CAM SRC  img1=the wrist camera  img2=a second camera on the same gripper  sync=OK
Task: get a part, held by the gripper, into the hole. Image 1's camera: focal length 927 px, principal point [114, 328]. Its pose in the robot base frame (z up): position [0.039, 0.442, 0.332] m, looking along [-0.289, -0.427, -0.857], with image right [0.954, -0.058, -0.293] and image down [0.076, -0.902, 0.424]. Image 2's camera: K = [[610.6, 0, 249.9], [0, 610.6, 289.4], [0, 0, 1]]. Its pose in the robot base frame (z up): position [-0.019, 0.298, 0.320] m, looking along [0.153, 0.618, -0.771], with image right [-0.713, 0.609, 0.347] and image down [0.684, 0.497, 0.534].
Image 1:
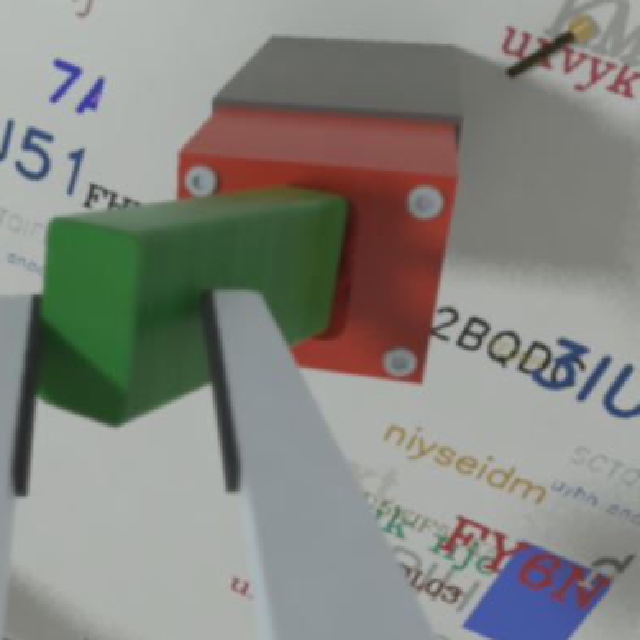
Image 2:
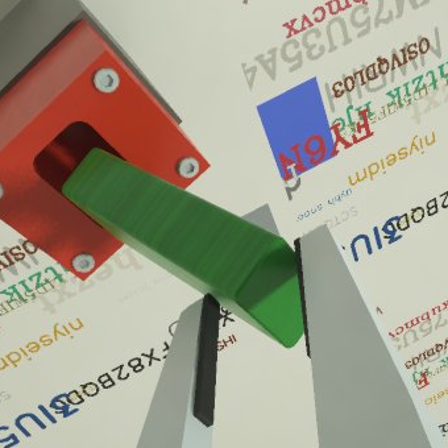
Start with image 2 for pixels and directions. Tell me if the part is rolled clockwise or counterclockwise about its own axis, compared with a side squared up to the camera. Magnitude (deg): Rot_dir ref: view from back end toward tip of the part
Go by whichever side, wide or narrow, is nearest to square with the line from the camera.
10.0 degrees clockwise
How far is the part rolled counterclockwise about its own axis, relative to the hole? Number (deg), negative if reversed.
0.0
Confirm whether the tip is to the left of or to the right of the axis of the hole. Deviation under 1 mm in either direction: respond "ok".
Right
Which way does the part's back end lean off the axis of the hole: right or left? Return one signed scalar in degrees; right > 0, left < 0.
21.4
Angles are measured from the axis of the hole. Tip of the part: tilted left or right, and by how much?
Left by 21.4°
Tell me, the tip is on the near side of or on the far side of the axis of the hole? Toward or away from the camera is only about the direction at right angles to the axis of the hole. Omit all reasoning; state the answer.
Far side
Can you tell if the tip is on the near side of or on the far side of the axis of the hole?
Far side
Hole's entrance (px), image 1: [302, 268]
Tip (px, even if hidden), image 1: [300, 258]
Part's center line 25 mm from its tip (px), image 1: [245, 275]
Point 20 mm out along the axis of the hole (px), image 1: [290, 305]
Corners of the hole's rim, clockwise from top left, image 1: [259, 189], [362, 198], [344, 343], [248, 330]
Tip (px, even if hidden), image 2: [108, 195]
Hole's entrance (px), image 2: [94, 178]
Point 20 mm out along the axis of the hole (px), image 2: [105, 206]
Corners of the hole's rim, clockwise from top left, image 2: [26, 165], [79, 114], [156, 190], [108, 234]
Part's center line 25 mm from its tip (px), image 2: [156, 223]
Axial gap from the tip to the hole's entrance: 6 mm
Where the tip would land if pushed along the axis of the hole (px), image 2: [105, 187]
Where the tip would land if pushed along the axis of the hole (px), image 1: [304, 248]
